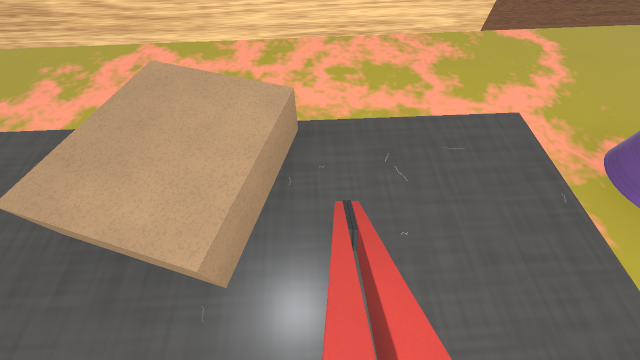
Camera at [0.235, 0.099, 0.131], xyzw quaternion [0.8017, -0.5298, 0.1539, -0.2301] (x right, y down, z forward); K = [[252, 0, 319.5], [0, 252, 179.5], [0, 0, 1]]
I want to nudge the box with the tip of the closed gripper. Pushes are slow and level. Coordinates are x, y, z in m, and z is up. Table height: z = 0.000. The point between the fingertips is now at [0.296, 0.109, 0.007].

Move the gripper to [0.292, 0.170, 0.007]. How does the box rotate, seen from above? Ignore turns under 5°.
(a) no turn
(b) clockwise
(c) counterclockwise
a

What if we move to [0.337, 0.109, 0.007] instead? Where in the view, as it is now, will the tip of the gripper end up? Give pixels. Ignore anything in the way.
[368, 154]

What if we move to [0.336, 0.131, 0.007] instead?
[335, 144]

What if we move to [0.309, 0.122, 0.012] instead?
[333, 176]
